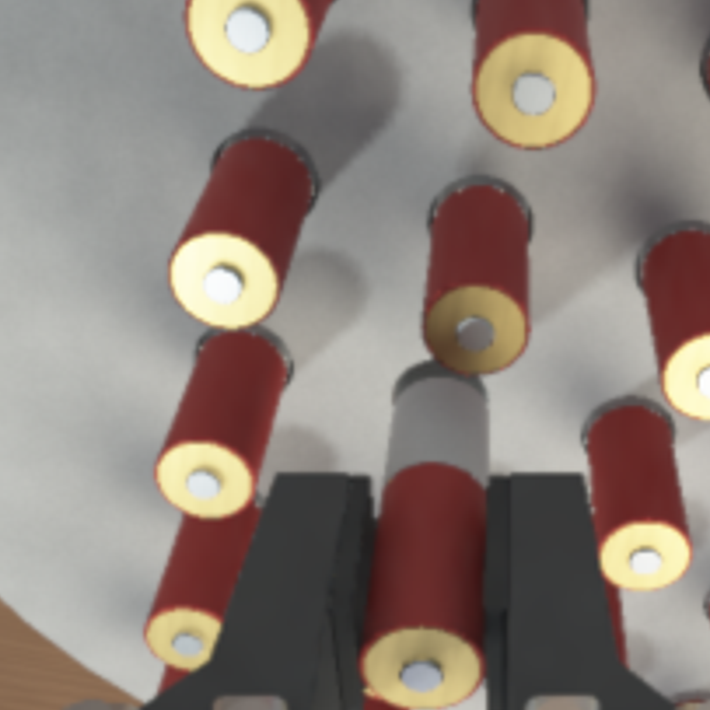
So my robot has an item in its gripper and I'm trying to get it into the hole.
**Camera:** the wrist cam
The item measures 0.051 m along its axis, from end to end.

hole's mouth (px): (440, 400)
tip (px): (441, 417)
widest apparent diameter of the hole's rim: 97 px
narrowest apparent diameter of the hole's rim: 80 px
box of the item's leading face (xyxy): [392, 375, 490, 456]
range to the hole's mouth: 20.1 cm
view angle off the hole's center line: 34°
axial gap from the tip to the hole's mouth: 21.4 mm
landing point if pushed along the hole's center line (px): (447, 341)
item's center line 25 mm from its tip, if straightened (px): (432, 527)
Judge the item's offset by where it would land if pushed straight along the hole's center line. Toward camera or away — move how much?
11.4 mm away from the camera.
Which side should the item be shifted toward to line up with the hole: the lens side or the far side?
the far side
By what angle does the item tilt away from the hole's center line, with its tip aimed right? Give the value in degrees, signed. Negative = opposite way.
0
